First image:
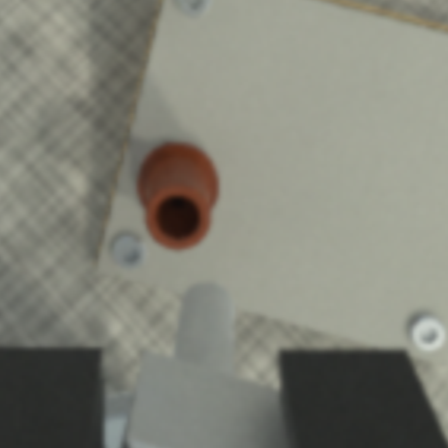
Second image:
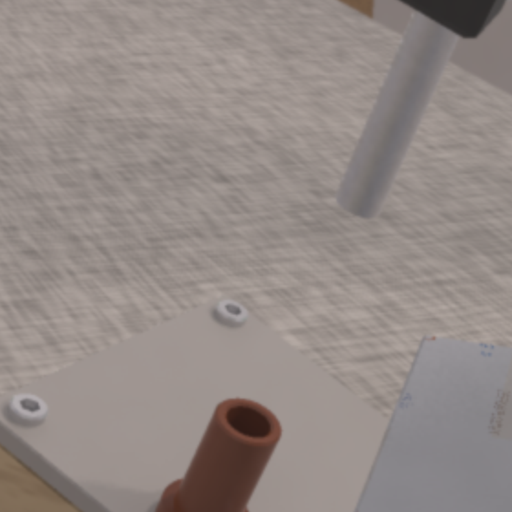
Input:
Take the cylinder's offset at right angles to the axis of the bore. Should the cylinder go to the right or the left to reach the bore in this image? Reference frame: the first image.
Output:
The left
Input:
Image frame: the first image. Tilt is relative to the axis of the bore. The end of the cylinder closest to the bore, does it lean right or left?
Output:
It leans right.
